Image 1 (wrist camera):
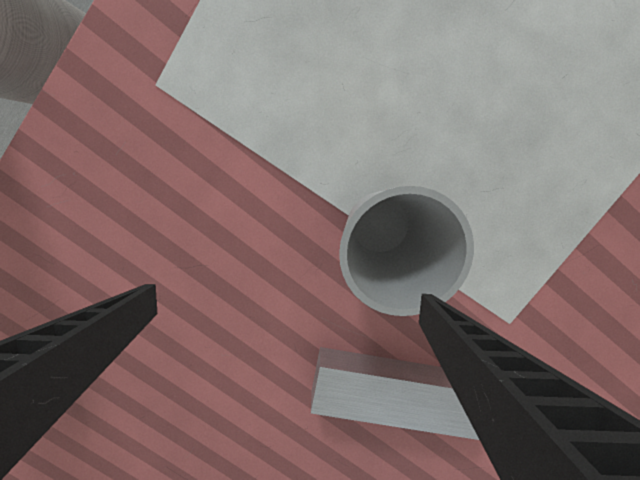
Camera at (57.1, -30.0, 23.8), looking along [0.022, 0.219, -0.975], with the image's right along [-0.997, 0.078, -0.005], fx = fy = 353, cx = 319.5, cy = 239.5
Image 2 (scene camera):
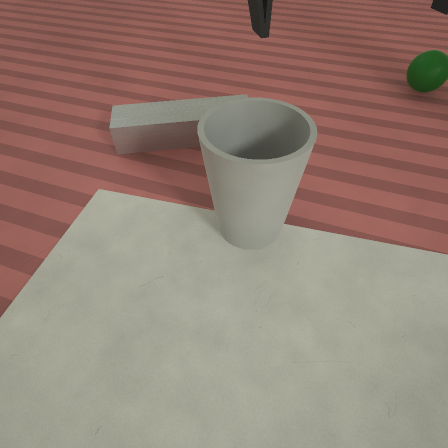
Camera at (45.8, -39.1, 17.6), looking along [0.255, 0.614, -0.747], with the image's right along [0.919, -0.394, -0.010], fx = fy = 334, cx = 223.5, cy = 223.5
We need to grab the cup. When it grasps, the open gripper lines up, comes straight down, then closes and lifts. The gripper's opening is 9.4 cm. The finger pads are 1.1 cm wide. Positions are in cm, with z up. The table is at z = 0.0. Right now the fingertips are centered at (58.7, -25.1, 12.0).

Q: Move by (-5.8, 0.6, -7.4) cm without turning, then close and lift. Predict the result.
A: It's held firmly, and lifts cleanly.

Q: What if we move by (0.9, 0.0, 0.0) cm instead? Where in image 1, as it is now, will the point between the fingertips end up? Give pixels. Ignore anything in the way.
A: (263, 305)

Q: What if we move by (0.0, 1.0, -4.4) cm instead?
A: (299, 286)
